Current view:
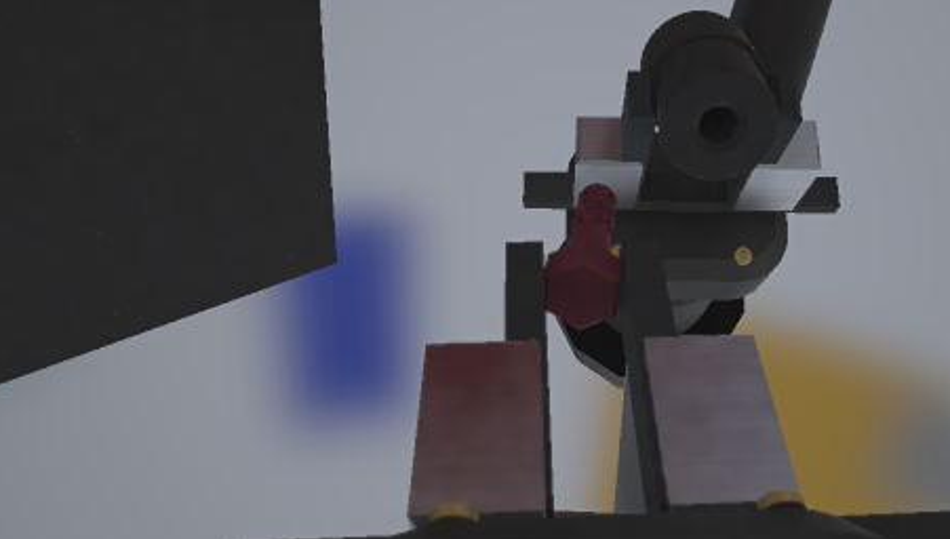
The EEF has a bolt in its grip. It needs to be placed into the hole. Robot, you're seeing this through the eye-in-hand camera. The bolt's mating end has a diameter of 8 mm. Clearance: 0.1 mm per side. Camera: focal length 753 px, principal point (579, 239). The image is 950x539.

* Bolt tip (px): (597, 199)
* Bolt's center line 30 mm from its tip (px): (583, 280)
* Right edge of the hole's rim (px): (739, 123)
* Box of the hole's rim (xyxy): [699, 109, 739, 146]
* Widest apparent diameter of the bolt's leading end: 38 px
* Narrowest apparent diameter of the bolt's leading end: 33 px
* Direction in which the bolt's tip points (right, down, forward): [0.10, -0.50, 0.86]
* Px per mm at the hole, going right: 4.9
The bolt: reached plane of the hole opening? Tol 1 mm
No
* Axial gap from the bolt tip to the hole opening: 10.6 mm
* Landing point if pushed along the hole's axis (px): (596, 175)
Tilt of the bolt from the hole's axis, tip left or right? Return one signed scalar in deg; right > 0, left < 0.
5.3
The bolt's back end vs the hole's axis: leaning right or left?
Left
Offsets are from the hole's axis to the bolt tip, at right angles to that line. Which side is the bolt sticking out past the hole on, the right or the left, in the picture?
left
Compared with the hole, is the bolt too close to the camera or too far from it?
Too far
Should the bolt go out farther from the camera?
No
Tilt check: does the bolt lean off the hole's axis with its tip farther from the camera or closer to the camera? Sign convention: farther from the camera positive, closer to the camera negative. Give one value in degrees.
3.4
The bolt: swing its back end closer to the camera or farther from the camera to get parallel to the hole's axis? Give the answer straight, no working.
Farther
